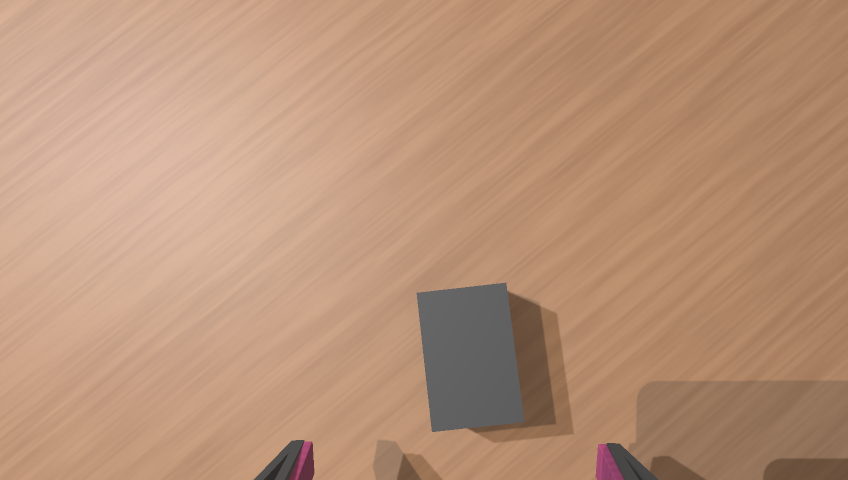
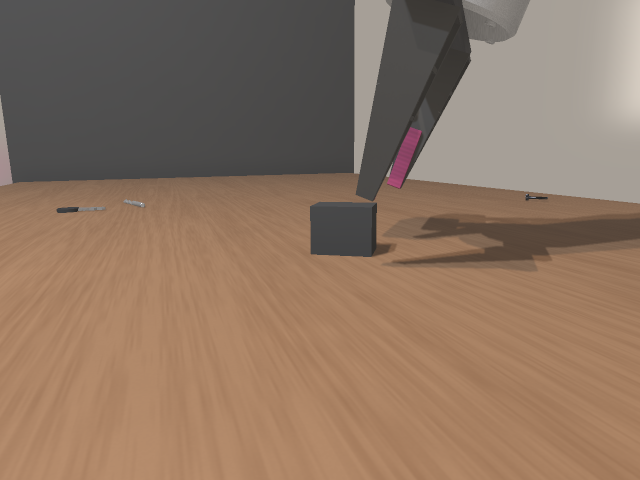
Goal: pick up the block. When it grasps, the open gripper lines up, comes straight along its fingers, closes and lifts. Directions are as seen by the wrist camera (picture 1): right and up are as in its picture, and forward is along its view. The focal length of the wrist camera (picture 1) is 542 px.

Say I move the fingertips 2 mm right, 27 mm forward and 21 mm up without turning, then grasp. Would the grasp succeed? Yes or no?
Yes
